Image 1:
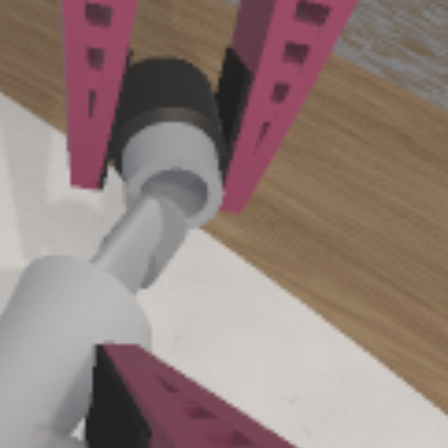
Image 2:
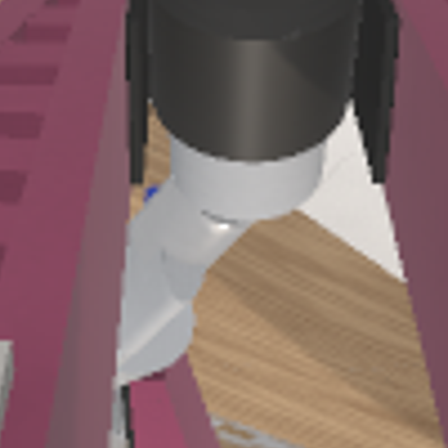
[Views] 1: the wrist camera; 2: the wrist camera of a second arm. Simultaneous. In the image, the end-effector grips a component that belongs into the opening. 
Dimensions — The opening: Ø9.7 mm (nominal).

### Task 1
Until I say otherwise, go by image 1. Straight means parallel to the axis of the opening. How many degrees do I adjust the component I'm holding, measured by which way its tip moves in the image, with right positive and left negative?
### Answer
-27°
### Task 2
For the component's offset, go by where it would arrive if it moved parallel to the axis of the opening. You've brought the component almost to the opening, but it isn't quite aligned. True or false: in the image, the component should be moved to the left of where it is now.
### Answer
False
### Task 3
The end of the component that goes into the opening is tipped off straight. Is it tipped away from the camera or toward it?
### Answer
away
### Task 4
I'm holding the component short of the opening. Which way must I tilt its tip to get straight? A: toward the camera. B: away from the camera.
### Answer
A
